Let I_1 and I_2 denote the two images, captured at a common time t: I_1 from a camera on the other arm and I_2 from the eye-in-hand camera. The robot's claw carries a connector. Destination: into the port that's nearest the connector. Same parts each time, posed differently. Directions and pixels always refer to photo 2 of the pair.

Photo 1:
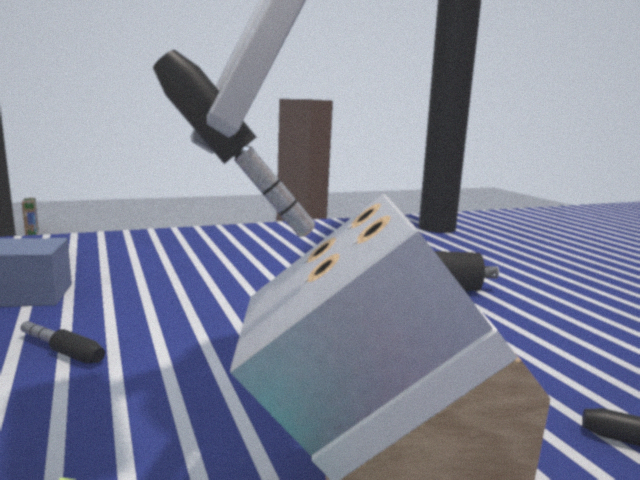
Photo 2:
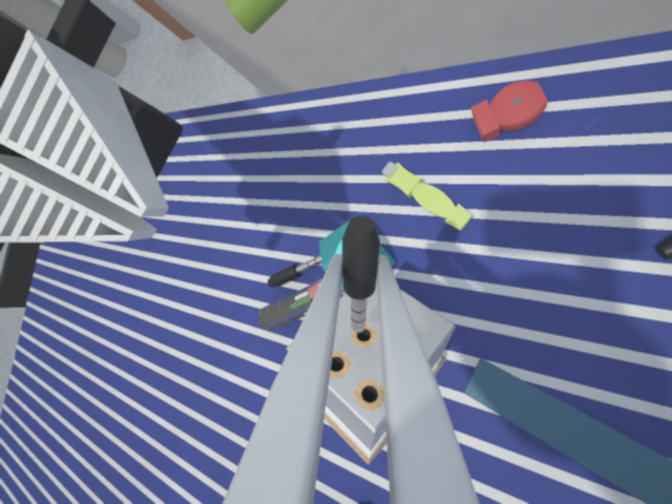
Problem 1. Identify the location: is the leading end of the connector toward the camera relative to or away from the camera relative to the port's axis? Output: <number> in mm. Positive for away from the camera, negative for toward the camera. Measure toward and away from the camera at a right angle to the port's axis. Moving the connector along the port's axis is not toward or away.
-2.4
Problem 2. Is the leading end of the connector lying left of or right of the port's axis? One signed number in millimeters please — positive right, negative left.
-2.8
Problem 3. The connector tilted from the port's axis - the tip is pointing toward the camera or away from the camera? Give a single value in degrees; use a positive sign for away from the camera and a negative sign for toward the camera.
0
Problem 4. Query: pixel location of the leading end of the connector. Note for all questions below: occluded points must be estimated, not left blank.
(357, 326)
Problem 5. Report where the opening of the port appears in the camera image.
(363, 335)
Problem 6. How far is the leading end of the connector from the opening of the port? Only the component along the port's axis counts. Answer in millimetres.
11.5 mm

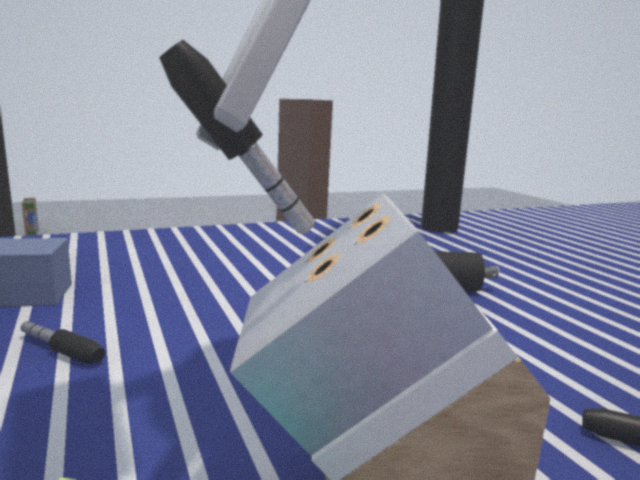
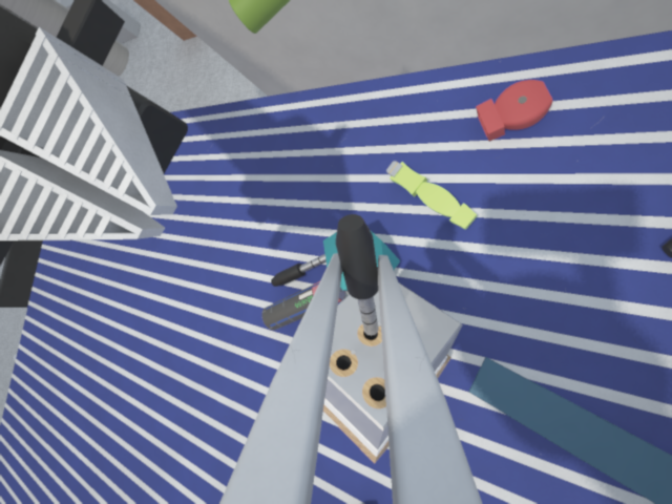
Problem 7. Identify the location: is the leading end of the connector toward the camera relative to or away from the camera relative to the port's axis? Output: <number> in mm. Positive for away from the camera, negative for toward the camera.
-4.4
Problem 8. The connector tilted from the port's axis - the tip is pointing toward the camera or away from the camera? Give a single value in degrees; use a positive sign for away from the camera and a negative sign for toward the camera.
-1
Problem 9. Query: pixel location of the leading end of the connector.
(371, 329)
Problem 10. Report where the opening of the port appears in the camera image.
(370, 333)
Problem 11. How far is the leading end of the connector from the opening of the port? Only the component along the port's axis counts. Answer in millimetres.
11.8 mm

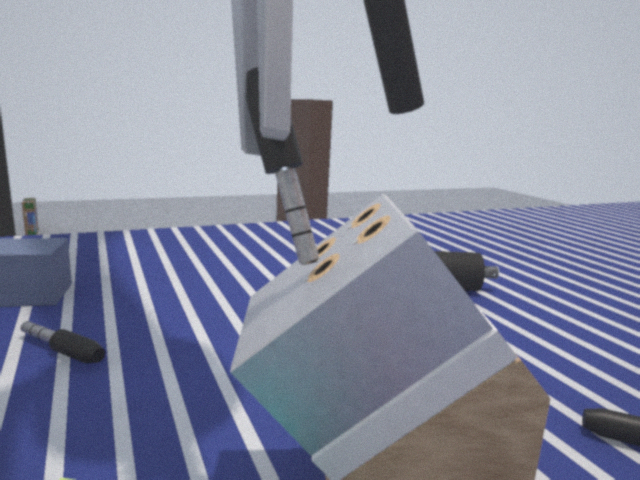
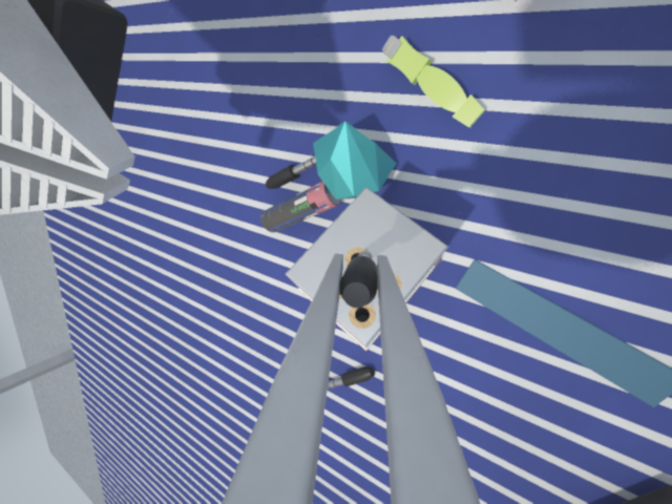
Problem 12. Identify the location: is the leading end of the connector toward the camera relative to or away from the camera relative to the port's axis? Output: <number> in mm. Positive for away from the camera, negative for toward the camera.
0.3
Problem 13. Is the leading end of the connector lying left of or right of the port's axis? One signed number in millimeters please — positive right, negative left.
3.8
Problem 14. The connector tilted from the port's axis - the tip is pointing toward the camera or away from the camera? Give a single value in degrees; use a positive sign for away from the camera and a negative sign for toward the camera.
28
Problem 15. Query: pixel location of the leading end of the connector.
(365, 256)
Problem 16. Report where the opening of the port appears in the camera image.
(357, 259)
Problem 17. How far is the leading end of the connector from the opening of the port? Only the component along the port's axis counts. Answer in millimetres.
2.8 mm

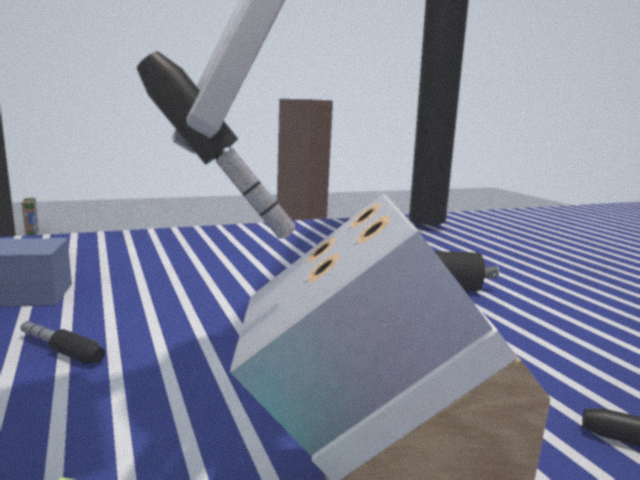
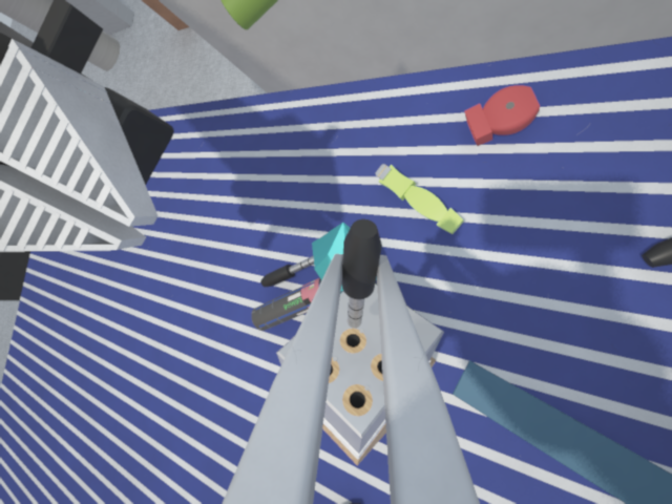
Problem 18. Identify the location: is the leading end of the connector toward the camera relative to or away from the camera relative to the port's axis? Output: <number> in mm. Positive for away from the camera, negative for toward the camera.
1.5
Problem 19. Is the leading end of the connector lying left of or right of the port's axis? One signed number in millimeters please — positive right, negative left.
0.2
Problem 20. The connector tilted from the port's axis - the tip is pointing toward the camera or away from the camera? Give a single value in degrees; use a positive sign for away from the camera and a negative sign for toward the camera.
2
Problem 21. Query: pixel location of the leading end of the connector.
(354, 322)
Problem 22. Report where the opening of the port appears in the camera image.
(353, 340)
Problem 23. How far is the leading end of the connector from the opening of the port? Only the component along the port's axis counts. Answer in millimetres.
14.6 mm

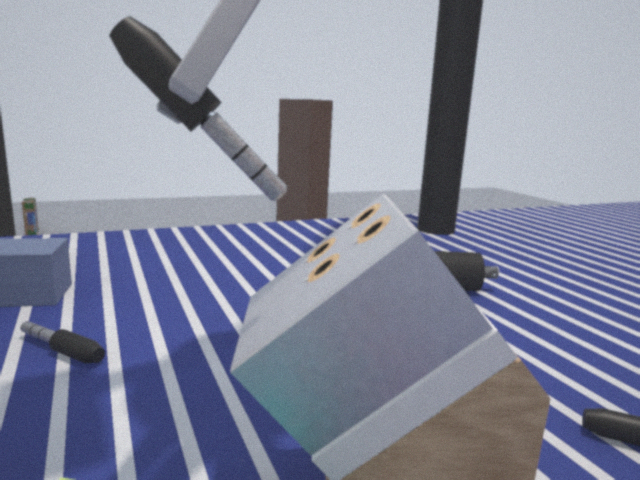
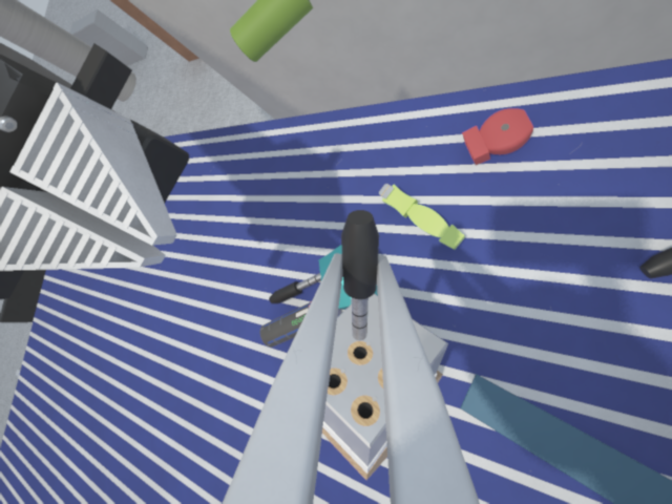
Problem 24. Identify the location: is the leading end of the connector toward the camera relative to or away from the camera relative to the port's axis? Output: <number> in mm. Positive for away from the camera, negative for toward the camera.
-4.5
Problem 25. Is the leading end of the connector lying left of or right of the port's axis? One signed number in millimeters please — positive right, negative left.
-0.4
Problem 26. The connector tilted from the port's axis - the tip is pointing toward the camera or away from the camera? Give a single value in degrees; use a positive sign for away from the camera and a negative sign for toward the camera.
-5
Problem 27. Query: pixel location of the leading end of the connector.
(359, 335)
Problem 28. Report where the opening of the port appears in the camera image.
(360, 352)
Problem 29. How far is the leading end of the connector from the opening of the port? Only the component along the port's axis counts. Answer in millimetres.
24.4 mm
